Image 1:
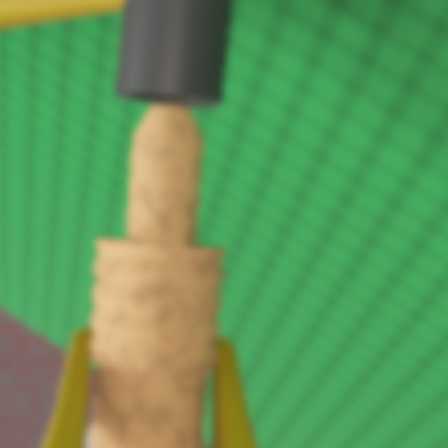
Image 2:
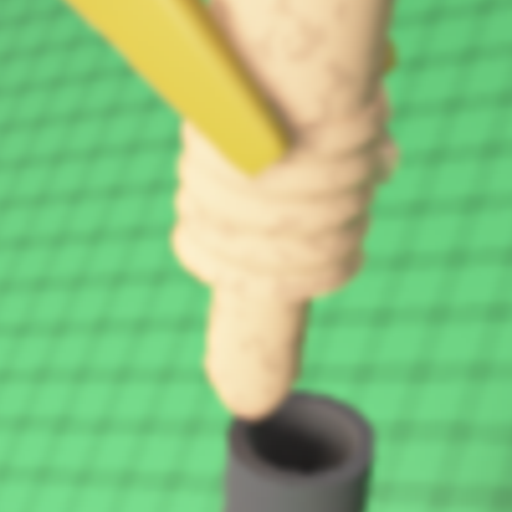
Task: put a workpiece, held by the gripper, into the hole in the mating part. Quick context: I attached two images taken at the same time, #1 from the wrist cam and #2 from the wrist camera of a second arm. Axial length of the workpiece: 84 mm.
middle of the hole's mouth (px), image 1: (168, 100)
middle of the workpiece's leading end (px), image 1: (171, 107)
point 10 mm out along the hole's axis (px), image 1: (158, 192)
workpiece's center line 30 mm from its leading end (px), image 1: (150, 393)
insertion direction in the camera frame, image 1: [0.10, -0.99, -0.07]
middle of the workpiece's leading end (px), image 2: (250, 399)
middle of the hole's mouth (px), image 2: (301, 436)
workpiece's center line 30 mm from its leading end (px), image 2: (297, 34)
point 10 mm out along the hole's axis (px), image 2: (313, 331)
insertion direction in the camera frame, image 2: [-0.04, 0.71, 0.70]
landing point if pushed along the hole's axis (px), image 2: (249, 412)
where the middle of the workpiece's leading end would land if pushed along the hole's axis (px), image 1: (172, 95)
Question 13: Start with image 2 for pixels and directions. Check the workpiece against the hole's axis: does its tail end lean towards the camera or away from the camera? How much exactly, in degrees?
away, 1°
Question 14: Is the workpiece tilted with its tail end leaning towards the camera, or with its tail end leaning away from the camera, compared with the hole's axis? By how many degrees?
away, 1°
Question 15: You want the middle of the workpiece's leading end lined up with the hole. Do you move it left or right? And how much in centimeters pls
right, 0.42 cm
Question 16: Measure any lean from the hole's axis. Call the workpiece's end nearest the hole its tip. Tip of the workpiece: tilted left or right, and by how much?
Left by 2°
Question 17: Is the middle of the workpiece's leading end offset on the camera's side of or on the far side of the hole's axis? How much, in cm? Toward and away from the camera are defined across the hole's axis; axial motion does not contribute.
far side, 0.23 cm
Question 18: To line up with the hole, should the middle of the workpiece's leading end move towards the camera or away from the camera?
towards
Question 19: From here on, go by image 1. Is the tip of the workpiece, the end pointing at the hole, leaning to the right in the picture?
No
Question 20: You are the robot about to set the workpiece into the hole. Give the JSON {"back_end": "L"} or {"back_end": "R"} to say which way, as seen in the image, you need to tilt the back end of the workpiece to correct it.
{"back_end": "L"}
